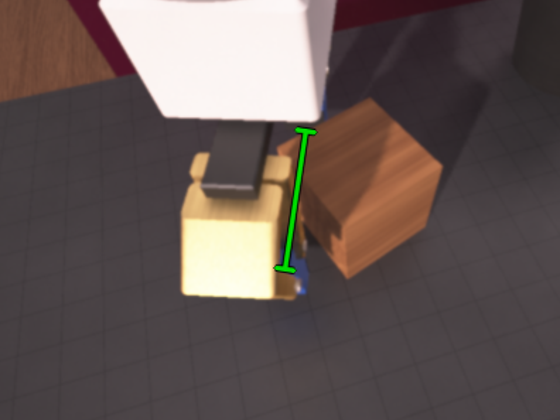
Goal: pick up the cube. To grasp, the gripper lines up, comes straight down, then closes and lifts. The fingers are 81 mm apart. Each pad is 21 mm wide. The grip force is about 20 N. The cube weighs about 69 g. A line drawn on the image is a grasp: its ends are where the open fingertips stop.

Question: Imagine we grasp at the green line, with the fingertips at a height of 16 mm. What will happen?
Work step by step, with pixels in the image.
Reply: Open fingertips: (285, 269) and (305, 131)
Way in: clear.
The fingers overlap it by 33 mm from their tips.
They meet a corner or a slope.
That's too steep for friction to hold.
Answer: It slips out of the fingers as they lift.
